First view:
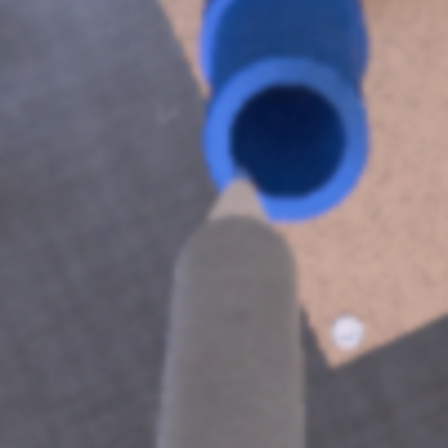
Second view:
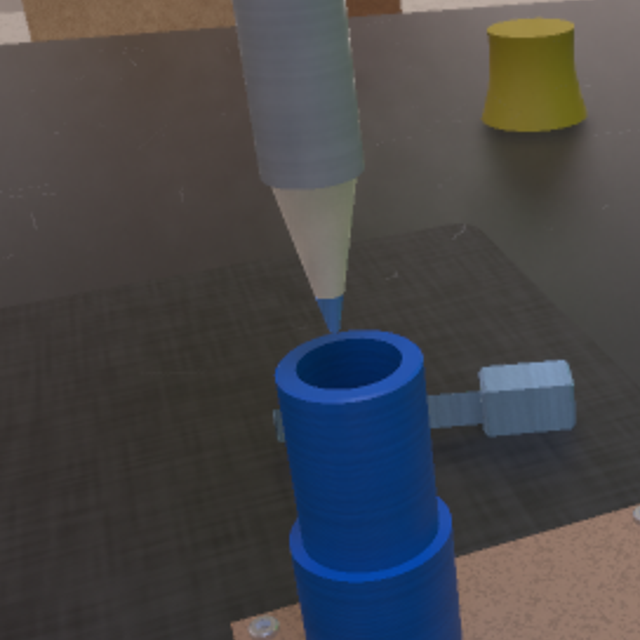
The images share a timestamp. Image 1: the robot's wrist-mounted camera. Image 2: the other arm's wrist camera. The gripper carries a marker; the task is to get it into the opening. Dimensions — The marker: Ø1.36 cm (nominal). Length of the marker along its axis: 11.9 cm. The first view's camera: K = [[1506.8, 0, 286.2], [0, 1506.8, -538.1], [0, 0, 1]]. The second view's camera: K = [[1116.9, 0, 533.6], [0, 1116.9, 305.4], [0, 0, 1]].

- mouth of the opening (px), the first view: [287, 141]
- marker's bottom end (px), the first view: [240, 173]
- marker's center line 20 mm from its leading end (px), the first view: [237, 259]
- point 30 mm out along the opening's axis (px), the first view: [291, 265]
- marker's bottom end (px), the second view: [334, 330]
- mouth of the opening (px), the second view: [349, 362]
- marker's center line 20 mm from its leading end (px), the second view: [316, 196]
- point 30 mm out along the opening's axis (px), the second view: [324, 171]
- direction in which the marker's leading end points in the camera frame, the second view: [0.04, 0.90, 0.44]
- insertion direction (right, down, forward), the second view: [0.04, 0.90, 0.44]
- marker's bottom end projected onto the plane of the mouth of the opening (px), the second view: [341, 383]
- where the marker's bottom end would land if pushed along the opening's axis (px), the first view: [241, 142]

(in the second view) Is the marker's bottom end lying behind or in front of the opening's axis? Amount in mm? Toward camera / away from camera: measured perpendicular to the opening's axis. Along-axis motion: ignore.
6 mm in front

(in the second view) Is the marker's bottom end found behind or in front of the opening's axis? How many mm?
6 mm in front

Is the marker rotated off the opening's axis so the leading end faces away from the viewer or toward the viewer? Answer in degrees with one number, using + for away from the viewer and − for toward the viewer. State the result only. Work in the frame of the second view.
0

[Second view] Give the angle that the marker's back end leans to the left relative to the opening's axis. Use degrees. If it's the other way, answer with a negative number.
0
